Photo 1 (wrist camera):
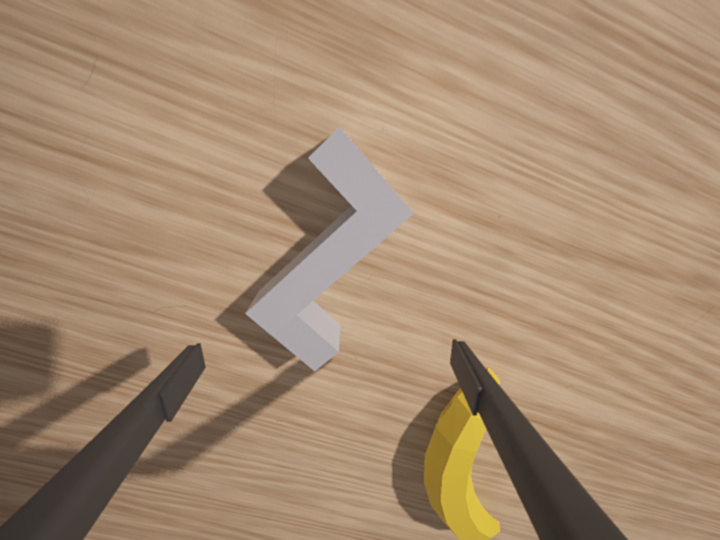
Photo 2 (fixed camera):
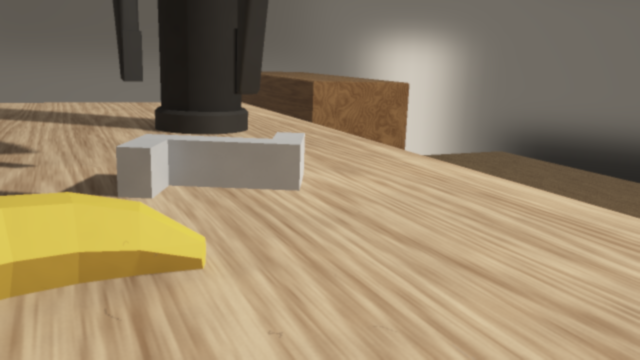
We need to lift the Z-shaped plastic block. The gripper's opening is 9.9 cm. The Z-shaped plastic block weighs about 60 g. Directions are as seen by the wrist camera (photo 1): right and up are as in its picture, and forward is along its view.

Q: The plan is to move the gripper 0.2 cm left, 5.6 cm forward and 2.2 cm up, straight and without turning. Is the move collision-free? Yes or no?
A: No

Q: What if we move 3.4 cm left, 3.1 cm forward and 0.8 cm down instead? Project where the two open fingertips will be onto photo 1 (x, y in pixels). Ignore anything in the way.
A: [165, 354] and [366, 351]

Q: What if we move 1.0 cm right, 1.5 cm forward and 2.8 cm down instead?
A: [241, 408] and [463, 404]
